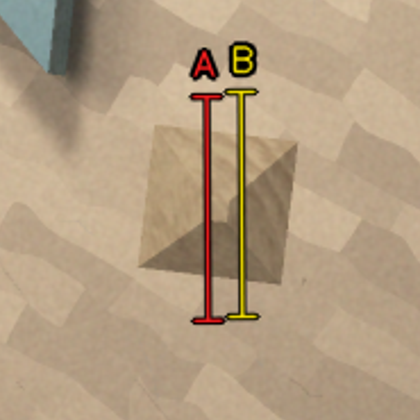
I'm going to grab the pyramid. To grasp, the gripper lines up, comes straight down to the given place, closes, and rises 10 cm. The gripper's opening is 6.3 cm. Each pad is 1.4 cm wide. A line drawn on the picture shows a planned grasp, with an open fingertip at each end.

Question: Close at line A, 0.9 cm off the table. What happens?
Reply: It slips out of the fingers as they lift.
